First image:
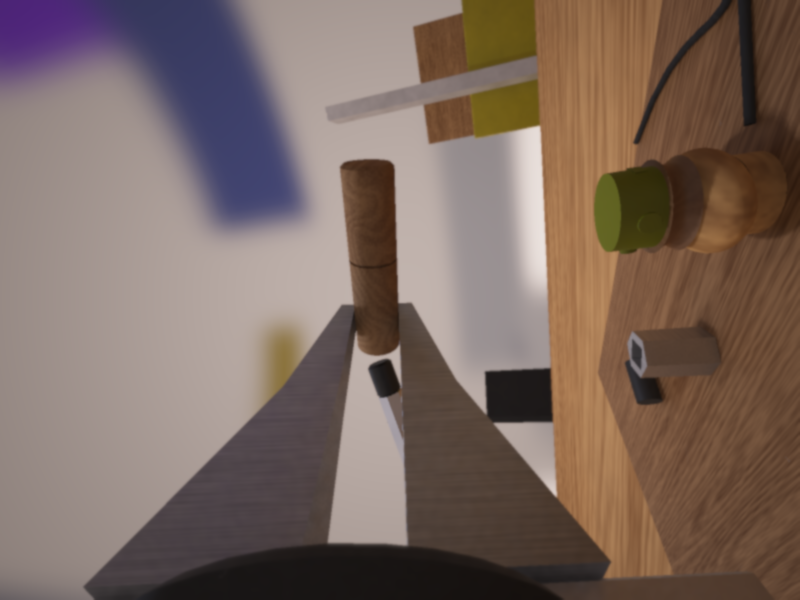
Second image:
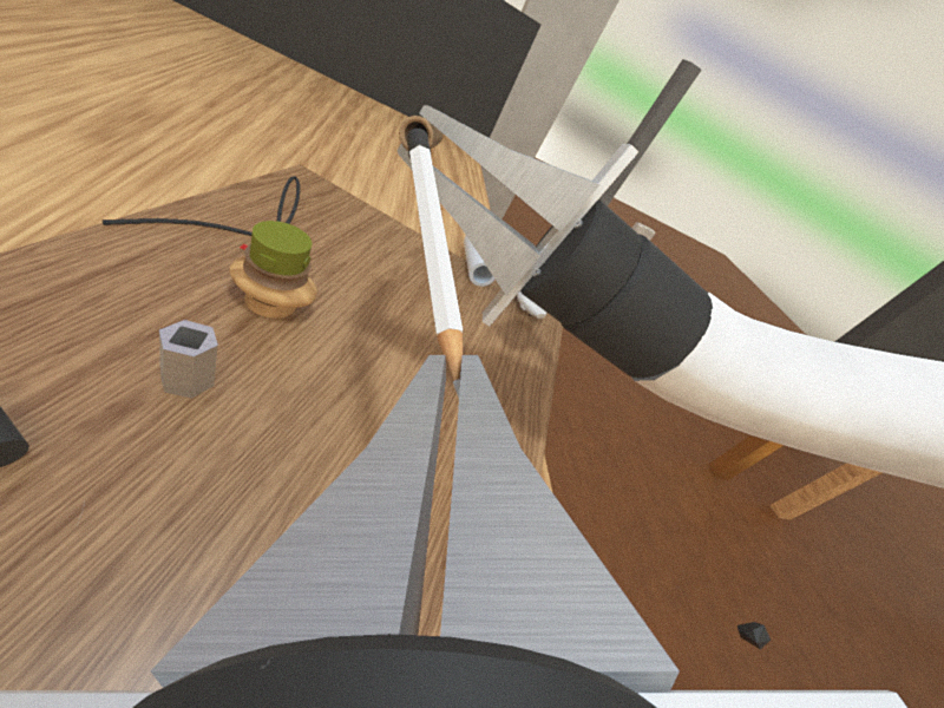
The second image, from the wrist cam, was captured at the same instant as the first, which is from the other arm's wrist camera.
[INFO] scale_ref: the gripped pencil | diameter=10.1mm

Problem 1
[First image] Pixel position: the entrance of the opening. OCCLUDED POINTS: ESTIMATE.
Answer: [378, 343]
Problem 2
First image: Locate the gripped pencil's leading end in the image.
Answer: [378, 362]
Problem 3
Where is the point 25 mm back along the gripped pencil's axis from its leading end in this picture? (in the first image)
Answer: [399, 419]
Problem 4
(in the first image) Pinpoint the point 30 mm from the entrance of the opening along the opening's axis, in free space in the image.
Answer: [382, 398]
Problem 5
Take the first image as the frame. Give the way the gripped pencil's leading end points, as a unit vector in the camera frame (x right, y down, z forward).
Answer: [-0.35, -0.94, -0.02]
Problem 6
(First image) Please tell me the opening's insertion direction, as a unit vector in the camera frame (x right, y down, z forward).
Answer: [-0.02, -0.87, -0.49]
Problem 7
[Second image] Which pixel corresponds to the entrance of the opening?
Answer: [416, 135]
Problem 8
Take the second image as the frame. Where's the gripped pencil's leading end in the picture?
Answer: [417, 137]
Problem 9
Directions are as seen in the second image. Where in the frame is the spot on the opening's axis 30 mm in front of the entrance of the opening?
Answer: [406, 137]
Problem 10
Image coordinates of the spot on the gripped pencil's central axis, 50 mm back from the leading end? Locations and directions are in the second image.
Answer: [429, 212]
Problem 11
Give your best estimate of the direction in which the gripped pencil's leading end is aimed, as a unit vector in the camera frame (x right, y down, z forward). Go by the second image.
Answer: [-0.17, -0.86, 0.47]
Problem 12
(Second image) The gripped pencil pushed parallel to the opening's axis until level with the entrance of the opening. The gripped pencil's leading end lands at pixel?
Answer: [419, 136]
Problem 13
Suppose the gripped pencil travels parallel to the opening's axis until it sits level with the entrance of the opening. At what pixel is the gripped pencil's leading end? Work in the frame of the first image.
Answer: [377, 345]
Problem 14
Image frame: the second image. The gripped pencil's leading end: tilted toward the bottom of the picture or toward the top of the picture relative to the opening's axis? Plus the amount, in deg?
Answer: Up, 32°
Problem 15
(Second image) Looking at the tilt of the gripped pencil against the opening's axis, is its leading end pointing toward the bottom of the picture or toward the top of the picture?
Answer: Up
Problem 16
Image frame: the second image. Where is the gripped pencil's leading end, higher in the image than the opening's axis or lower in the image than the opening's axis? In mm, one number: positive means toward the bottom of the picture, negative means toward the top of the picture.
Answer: 0.6
